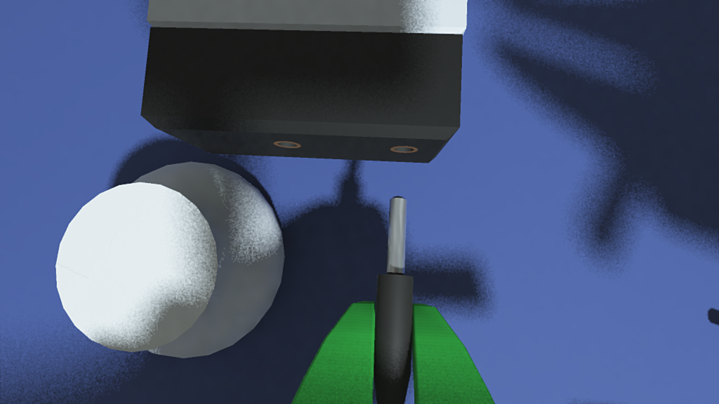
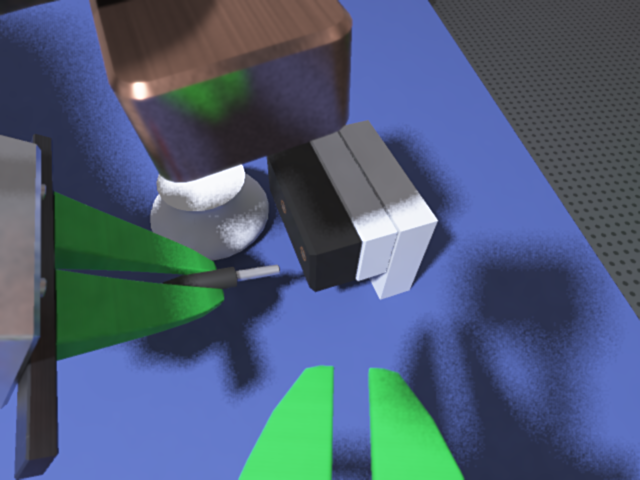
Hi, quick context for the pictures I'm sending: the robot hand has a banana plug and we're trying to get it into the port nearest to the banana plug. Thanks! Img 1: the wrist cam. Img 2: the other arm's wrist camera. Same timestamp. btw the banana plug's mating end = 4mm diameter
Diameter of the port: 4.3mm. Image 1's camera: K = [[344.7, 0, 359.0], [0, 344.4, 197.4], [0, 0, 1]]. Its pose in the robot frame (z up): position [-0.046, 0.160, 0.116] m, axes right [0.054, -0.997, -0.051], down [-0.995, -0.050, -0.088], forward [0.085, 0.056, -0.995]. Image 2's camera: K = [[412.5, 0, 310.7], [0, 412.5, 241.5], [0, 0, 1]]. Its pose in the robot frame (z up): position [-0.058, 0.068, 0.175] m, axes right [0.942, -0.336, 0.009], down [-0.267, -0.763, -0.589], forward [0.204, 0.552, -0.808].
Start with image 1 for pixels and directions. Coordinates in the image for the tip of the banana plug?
(398,197)

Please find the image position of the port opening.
(404,149)

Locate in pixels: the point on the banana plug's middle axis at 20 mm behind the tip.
(394,285)

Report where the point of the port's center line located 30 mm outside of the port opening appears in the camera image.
(397,288)

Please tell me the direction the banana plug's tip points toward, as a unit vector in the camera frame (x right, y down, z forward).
[0.07, -0.96, 0.28]

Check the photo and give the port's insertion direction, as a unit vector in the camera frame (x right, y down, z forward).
[0.05, -0.99, 0.09]

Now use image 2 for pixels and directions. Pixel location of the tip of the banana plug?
(279,269)

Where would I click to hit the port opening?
(303,253)

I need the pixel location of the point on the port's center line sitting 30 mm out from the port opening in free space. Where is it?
(228,275)

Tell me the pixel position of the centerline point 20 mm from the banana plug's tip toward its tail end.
(229,277)

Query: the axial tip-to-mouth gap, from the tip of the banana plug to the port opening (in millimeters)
10

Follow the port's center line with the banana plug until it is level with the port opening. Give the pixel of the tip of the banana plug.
(302,262)

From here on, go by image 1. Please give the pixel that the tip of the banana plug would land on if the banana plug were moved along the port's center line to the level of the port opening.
(400,155)

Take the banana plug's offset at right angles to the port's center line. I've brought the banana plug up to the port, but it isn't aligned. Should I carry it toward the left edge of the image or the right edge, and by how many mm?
The right edge, 1 mm

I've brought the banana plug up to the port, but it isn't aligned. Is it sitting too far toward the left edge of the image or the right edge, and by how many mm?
The left edge, 1 mm

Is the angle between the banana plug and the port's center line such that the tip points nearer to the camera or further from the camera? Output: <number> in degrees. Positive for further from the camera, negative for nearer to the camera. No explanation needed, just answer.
11.2

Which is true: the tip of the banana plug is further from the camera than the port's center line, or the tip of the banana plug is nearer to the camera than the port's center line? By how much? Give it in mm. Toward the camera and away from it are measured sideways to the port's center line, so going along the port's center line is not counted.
6 mm further

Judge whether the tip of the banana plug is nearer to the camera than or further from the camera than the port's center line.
Further

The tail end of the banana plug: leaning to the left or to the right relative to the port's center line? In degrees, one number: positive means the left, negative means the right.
-0.4

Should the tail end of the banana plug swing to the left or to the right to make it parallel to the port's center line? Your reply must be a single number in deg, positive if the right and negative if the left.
-0.4
